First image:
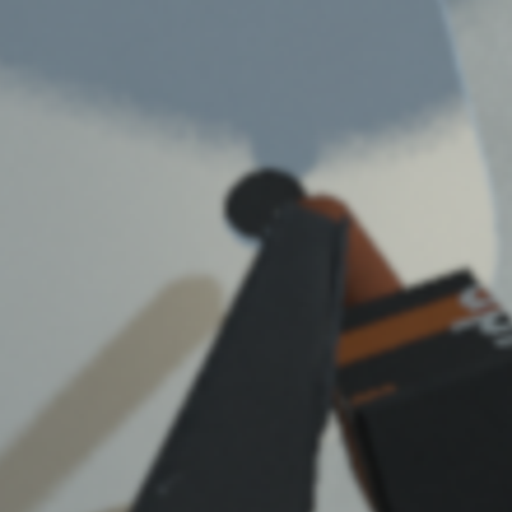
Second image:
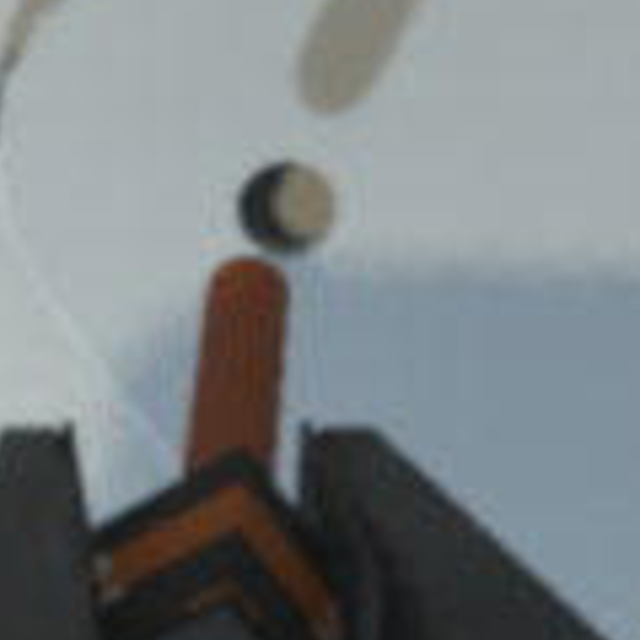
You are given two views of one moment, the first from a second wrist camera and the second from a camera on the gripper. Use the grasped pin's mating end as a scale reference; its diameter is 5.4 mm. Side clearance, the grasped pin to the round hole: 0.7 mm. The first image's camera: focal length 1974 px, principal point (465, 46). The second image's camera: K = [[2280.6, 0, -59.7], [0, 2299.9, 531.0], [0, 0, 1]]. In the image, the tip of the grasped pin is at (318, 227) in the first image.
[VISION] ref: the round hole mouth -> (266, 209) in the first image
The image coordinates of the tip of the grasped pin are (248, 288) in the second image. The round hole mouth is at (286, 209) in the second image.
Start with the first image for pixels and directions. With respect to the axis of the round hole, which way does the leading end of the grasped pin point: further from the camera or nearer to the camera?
Further
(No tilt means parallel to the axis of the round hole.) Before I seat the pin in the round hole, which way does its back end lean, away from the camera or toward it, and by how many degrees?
Toward the camera, by 3.6 degrees.
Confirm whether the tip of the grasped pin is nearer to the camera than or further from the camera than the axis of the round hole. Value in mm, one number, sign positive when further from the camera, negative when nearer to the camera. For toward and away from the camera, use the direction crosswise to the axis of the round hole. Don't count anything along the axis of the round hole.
-0.8
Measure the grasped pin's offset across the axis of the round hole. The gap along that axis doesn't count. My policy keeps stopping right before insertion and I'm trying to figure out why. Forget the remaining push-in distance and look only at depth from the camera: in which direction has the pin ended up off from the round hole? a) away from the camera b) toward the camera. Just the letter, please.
b
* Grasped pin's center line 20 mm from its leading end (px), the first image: (374, 315)
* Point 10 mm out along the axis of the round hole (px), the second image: (288, 265)
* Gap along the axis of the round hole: 8.0 mm
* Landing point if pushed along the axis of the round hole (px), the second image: (248, 244)
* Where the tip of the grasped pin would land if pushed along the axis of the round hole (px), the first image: (307, 190)
